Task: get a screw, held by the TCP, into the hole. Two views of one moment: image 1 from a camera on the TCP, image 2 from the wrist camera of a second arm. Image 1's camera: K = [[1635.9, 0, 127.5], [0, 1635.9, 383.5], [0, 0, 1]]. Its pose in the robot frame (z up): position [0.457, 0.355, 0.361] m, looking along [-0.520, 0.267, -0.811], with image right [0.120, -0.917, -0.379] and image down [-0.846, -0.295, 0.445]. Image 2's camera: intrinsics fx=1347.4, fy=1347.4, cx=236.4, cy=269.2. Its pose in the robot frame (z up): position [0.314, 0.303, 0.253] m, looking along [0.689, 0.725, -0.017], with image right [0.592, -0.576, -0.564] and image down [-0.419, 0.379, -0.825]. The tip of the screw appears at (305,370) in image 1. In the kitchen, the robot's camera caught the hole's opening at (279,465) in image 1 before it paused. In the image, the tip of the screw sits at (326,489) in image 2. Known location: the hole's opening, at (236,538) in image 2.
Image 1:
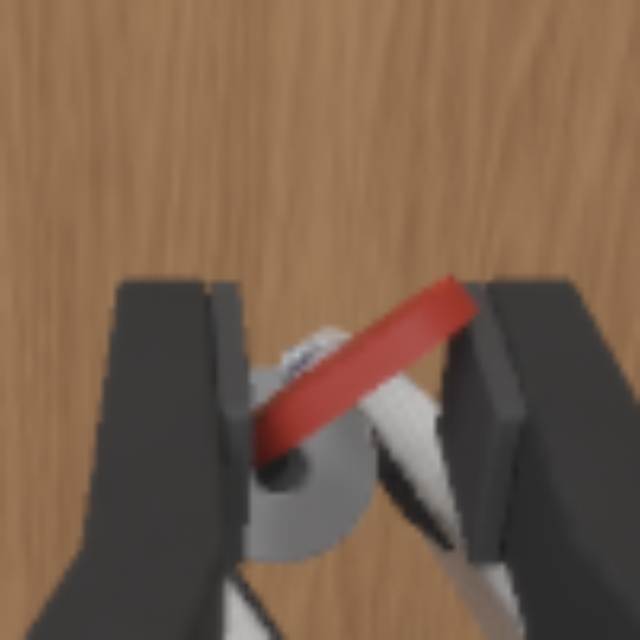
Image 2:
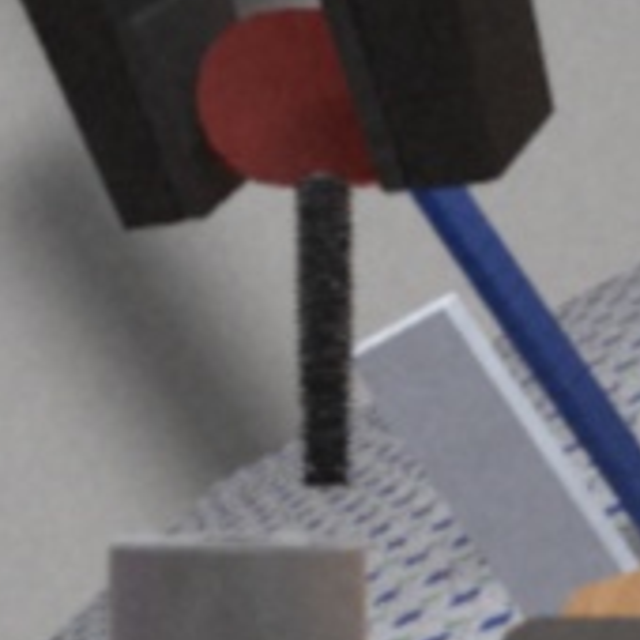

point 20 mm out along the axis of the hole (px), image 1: (301,480)
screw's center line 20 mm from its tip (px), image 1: (332,370)
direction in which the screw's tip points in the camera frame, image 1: [0.00, -0.01, 1.00]
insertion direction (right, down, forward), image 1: [0.00, -0.01, 1.00]
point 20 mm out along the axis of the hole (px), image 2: (236,263)
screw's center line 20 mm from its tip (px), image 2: (324,232)
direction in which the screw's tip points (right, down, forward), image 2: [0.00, 0.99, -0.14]
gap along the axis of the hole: 3.4 mm
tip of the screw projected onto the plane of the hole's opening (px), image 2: (327,534)
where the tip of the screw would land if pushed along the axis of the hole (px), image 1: (301,370)

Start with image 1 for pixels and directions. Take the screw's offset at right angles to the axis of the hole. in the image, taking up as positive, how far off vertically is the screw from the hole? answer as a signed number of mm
+8.9 mm

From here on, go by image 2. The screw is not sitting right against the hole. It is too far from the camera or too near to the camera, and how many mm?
Too far from the camera, by 6.3 mm.
